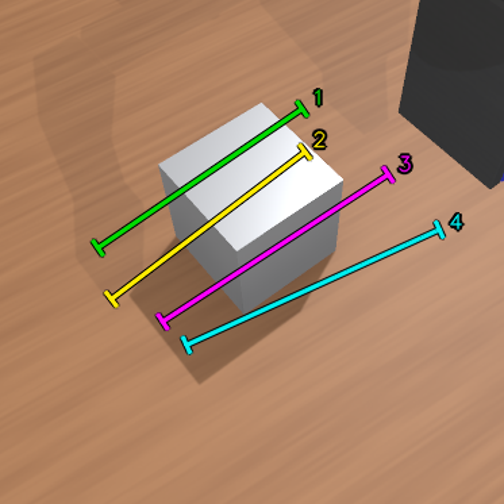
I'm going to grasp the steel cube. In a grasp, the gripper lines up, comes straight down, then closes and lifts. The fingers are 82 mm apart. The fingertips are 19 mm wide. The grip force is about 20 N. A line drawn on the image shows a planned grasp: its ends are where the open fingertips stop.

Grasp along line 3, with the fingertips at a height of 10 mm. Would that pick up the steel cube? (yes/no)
yes
